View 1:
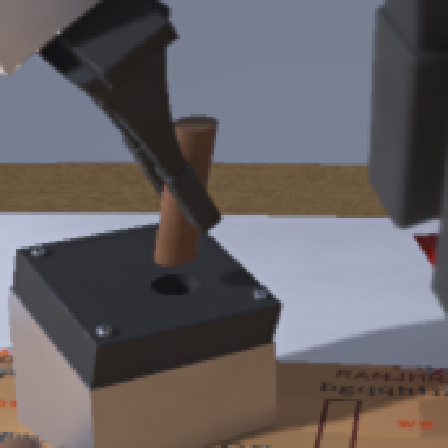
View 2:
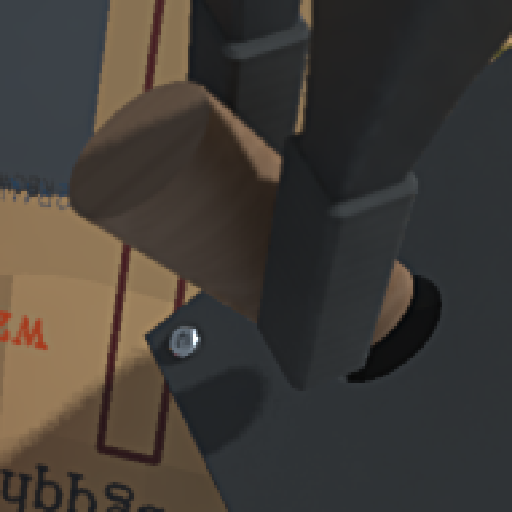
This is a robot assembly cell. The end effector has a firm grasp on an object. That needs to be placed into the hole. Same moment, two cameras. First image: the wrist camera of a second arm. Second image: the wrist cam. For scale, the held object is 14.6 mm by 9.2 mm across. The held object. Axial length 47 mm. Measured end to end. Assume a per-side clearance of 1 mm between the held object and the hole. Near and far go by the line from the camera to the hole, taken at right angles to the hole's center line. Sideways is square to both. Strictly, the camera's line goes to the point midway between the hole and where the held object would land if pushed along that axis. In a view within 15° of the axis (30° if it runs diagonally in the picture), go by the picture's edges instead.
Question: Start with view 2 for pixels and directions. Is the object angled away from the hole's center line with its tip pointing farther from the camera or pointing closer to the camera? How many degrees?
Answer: farther, 1°
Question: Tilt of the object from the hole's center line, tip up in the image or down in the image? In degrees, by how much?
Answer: down, 2°
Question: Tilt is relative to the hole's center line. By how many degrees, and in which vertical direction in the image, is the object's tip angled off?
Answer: 2° down
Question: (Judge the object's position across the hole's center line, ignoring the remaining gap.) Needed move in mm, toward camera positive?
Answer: -1.5 mm
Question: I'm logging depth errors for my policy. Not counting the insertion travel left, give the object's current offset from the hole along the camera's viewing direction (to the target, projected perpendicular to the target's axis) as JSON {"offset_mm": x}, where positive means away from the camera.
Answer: {"offset_mm": -1.5}
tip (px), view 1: (175, 256)
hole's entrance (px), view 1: (175, 284)
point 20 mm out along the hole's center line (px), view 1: (185, 230)
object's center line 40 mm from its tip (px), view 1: (192, 143)
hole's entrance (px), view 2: (379, 328)
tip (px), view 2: (355, 311)
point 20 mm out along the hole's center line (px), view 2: (304, 283)
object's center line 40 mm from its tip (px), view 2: (178, 181)
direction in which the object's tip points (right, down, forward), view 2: [0.54, 0.22, 0.81]
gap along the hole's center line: 9.9 mm
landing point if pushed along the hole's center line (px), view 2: (390, 332)
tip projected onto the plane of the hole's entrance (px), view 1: (170, 282)
